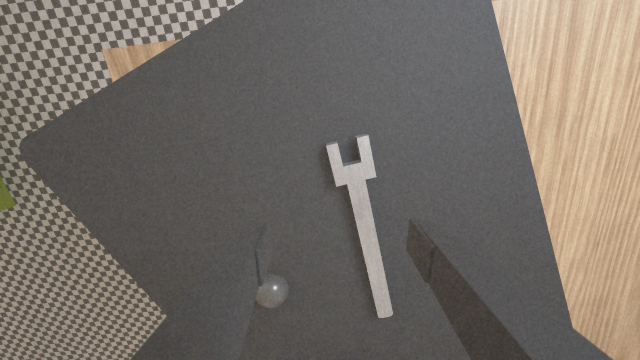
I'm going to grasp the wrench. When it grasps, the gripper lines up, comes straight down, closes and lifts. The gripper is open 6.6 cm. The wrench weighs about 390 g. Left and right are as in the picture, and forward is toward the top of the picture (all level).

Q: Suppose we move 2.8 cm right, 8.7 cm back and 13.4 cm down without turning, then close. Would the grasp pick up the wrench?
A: Yes.

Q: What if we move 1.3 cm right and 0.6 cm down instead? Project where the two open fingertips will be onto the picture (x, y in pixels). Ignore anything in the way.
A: [299, 231] and [430, 228]

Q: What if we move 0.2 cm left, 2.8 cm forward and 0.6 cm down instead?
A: [265, 177] and [406, 174]

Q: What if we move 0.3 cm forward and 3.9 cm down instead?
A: [281, 198] and [387, 197]

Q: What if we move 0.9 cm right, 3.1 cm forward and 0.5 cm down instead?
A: [289, 172] and [430, 170]

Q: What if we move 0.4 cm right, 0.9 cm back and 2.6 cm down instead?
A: [286, 226] and [398, 224]

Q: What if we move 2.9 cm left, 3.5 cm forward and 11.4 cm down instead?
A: [257, 130] and [334, 129]

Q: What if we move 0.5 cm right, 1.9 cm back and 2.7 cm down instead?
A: [288, 239] and [397, 237]
